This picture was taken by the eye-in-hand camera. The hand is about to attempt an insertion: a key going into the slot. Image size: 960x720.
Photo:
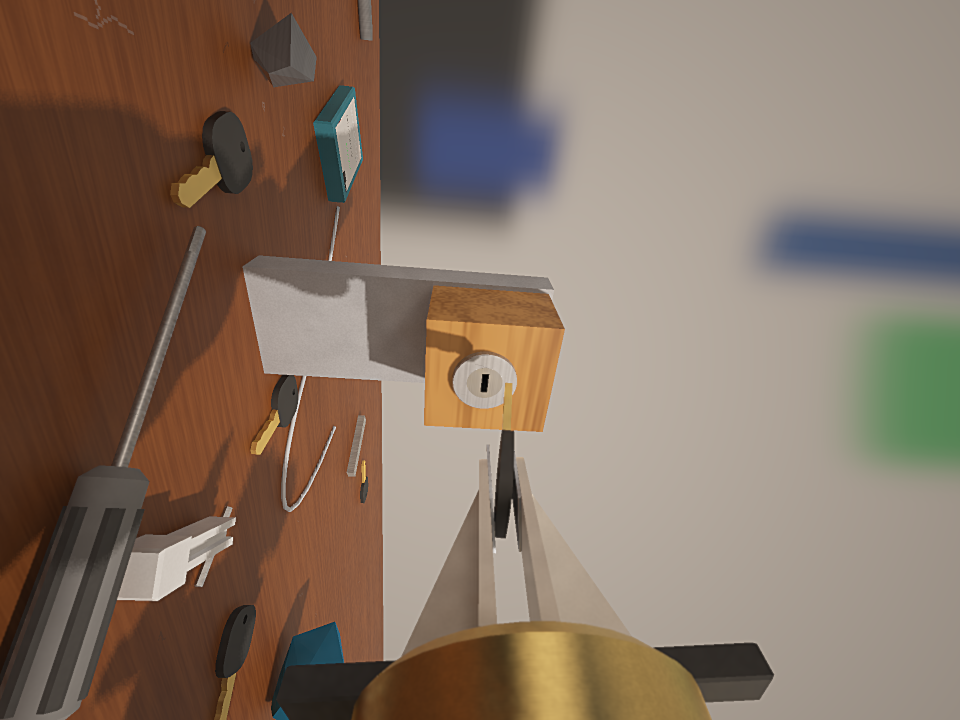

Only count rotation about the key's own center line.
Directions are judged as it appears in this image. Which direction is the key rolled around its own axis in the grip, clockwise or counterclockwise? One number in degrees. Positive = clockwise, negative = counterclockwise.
5
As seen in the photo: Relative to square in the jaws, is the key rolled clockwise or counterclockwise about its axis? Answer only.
Clockwise
